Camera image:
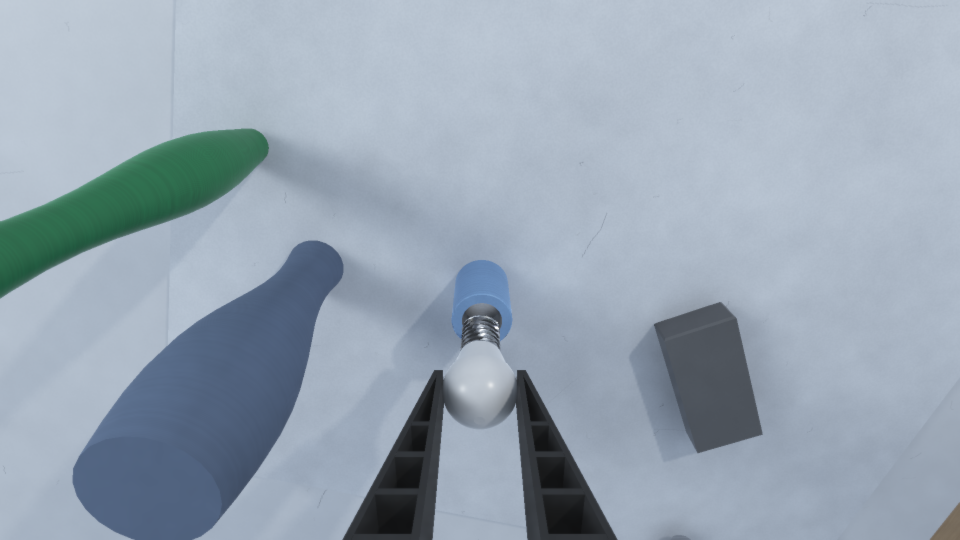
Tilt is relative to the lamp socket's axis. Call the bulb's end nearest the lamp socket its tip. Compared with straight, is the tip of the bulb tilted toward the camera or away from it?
The tip is tilted 11.7° toward the camera.
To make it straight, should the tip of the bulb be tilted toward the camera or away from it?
The tip should be tilted 11.7° away from the camera.
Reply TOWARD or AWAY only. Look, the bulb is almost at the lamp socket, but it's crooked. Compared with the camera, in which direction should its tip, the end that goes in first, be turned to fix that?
AWAY
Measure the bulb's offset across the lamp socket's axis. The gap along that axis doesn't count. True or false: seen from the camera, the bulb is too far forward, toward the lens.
True
